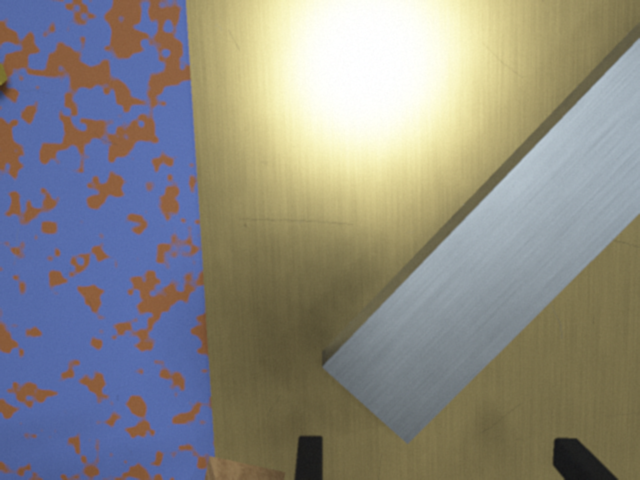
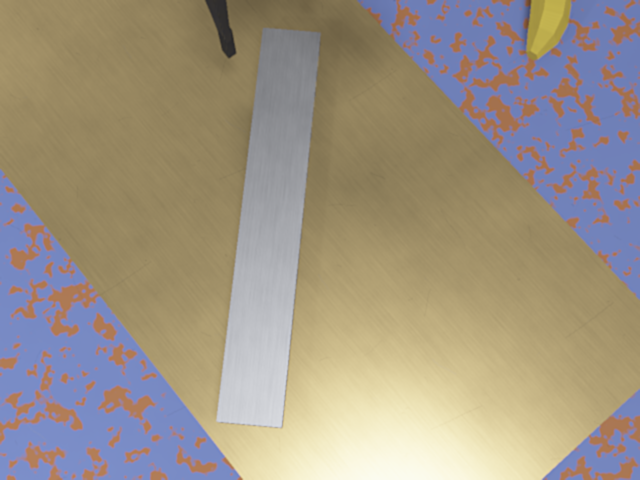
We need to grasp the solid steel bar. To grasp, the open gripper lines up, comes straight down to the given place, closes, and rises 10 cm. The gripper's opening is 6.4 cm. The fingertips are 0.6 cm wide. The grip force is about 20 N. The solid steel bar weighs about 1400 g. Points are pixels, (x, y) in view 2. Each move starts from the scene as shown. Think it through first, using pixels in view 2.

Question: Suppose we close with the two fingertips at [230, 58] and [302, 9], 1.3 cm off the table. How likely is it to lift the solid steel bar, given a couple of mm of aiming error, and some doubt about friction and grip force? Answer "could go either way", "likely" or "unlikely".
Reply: Way in: clear.
The fingers overlap it by 0.3 cm from their tips.
They meet a corner or a slope.
That's too steep for friction to hold.
Answer: unlikely

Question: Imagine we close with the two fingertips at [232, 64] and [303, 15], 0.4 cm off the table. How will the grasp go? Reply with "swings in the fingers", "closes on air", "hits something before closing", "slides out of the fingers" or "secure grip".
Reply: Way in: clear.
The fingers overlap it by 1.2 cm from their tips.
They meet a corner or a slope.
That's too steep for friction to hold.
Answer: slides out of the fingers
